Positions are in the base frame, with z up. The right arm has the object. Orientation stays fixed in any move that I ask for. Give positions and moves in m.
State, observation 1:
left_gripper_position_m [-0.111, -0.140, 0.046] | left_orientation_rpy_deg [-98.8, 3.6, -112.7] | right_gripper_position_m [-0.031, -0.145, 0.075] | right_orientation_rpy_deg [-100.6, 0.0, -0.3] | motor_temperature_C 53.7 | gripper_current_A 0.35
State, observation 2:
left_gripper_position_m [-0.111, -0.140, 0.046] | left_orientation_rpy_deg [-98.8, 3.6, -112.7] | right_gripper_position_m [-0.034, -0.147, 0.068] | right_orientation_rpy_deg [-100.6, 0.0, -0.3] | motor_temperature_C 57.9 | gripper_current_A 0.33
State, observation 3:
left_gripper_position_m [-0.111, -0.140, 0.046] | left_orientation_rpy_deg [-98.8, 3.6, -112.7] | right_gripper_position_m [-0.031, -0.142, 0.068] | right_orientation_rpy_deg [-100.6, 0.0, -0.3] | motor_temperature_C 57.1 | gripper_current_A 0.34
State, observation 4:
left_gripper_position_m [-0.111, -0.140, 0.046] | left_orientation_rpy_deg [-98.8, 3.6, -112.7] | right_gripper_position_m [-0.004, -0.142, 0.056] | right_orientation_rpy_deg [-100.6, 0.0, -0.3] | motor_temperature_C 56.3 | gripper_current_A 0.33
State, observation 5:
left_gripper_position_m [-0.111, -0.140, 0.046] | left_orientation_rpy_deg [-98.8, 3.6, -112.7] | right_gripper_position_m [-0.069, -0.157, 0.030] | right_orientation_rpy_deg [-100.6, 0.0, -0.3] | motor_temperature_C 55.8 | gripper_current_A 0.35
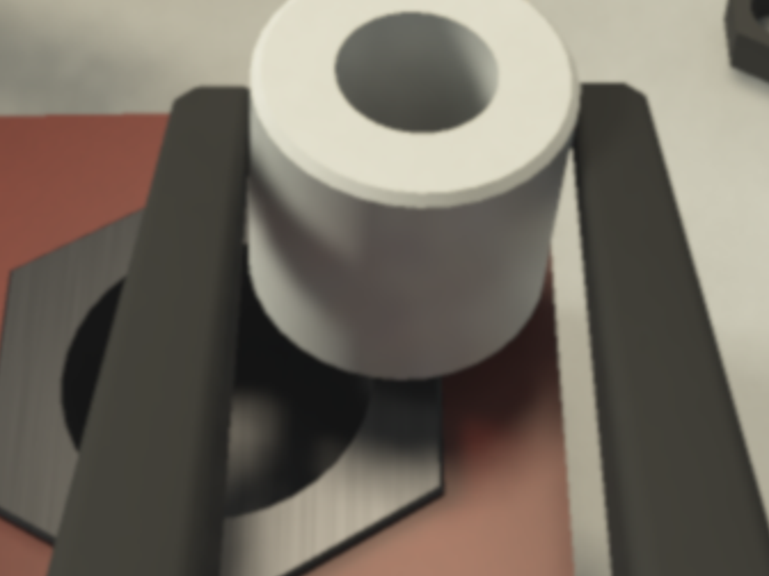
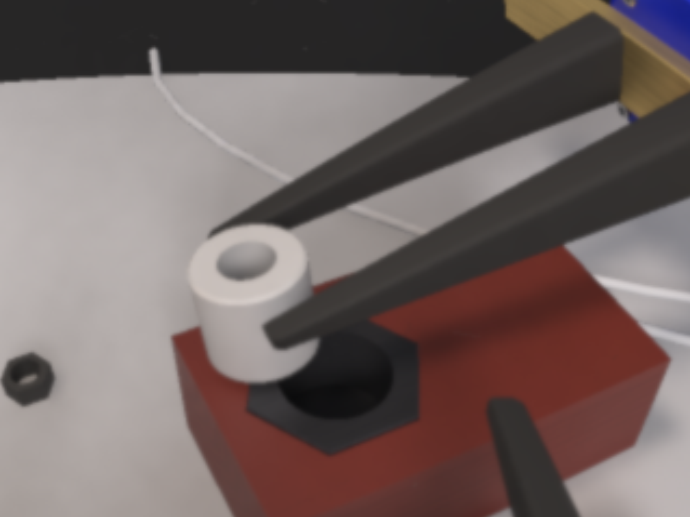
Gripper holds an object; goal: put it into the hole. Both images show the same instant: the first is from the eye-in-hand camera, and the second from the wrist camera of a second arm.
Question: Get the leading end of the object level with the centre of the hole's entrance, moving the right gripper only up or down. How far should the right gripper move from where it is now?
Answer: [0.000, 0.000, -0.001]

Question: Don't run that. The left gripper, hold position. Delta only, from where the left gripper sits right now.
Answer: [0.000, 0.000, 0.000]
